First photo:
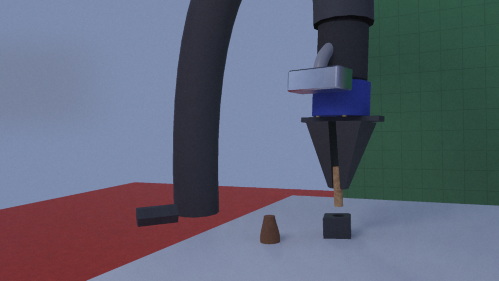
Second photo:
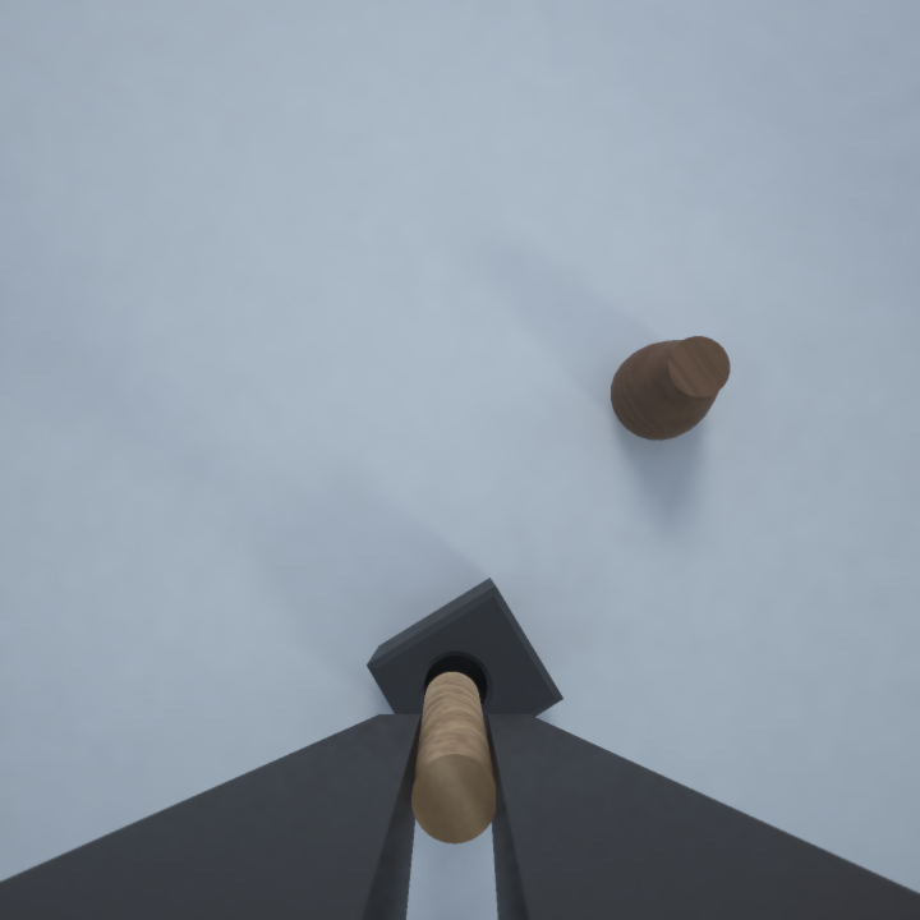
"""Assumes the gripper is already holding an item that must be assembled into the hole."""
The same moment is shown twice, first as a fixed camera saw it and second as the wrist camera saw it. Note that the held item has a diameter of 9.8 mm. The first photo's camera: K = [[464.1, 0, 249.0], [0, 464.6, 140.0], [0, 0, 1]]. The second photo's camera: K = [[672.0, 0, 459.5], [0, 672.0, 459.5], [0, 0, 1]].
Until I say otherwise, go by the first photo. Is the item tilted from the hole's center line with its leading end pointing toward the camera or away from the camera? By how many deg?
0°

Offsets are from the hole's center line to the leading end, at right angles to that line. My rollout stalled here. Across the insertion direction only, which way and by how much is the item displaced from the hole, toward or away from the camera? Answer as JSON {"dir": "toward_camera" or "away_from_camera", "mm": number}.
{"dir": "toward_camera", "mm": 0.8}

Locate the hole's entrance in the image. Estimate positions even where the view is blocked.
(338, 215)

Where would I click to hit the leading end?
(338, 206)

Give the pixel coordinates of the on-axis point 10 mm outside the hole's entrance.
(338, 206)

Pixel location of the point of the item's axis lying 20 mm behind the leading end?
(338, 188)

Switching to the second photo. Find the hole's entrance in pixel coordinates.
(455, 689)

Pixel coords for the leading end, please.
(452, 700)

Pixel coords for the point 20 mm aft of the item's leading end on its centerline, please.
(452, 734)

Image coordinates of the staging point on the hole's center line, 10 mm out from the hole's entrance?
(455, 702)

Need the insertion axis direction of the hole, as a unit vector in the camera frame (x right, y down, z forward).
[-0.01, 0.10, 0.99]

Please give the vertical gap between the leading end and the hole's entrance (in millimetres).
10.6

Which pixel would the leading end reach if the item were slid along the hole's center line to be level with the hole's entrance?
(452, 686)

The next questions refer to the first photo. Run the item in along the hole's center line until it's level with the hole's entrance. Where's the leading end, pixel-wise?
(339, 215)
